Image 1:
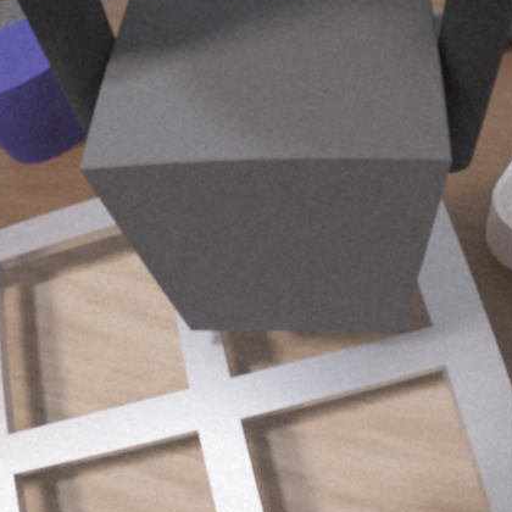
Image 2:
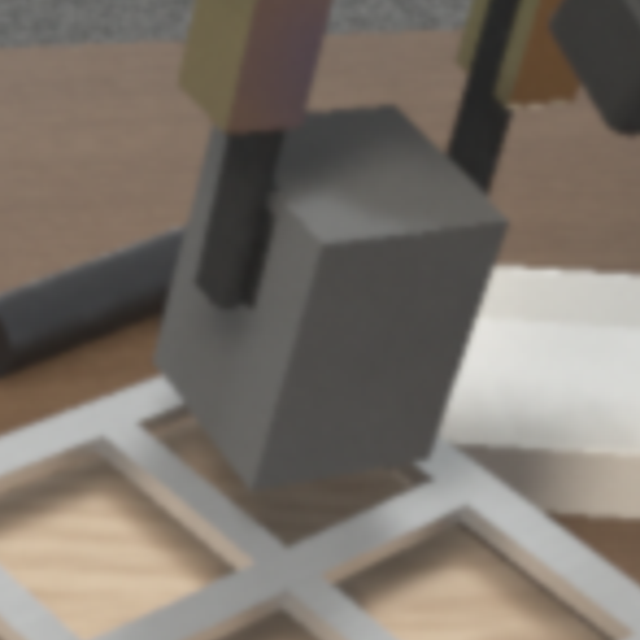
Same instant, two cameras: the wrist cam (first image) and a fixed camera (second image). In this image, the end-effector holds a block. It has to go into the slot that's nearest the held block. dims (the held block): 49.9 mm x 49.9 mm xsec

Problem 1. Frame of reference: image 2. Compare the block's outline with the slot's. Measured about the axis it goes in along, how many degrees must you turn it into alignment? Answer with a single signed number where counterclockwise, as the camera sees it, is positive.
+15 degrees
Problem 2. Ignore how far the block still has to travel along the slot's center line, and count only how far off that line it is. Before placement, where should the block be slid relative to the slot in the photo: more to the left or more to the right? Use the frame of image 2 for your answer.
It should be slid more to the right.
